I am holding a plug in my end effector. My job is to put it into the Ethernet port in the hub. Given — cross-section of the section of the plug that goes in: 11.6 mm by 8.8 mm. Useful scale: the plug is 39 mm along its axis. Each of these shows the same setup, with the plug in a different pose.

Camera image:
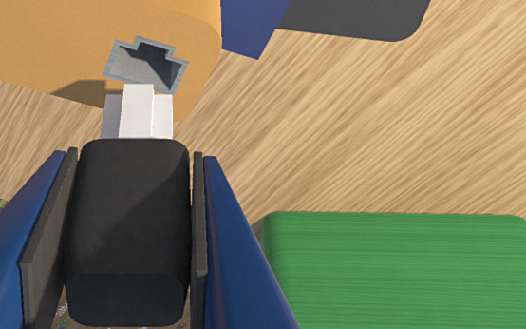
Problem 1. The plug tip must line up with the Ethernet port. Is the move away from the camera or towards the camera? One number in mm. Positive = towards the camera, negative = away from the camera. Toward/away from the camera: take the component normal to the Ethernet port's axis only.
+1.9
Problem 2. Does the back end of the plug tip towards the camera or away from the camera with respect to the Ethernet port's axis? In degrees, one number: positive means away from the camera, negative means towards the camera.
-5.7

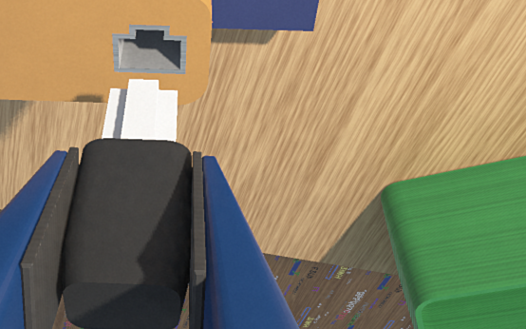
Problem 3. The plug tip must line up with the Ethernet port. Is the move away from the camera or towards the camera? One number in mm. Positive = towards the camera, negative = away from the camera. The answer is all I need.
0.0
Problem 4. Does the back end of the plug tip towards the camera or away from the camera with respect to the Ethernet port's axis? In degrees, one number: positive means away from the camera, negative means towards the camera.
0.0

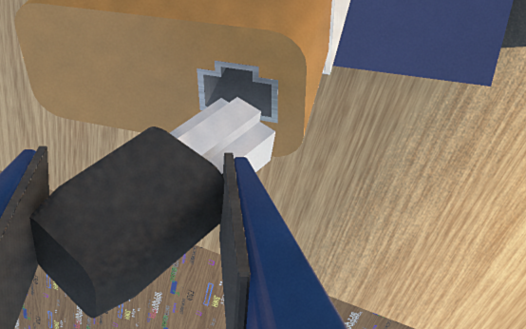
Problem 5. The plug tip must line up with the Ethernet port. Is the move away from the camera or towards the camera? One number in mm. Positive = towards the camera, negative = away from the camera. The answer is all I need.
+1.9

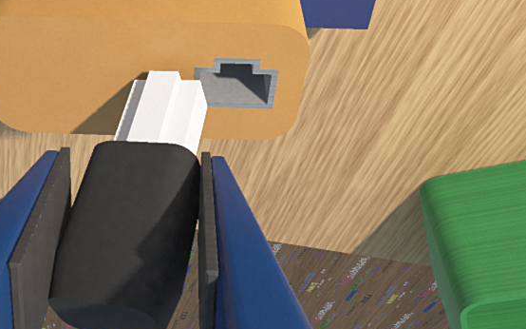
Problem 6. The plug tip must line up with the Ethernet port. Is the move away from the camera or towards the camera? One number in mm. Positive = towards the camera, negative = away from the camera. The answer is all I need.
-0.6
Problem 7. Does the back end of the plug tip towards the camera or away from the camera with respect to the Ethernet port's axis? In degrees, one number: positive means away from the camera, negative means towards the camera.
+6.7

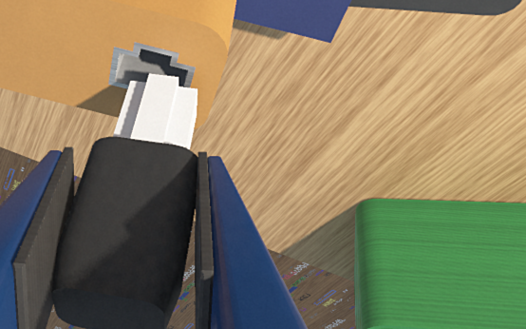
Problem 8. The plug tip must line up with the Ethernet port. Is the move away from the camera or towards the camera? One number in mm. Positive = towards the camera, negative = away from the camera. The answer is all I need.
+2.1
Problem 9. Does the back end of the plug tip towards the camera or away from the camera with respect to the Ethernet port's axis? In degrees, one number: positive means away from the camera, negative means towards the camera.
0.0

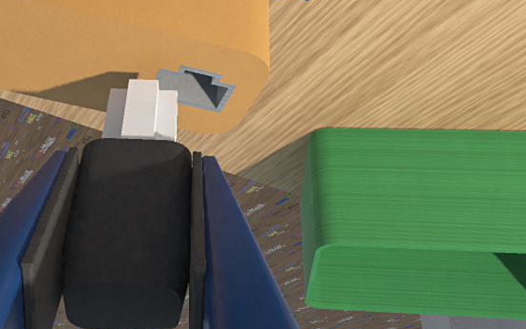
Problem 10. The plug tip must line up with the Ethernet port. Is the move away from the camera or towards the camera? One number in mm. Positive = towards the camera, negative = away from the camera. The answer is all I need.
-1.6
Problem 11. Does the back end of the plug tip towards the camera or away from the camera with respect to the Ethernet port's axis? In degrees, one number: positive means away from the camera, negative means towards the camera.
-14.5
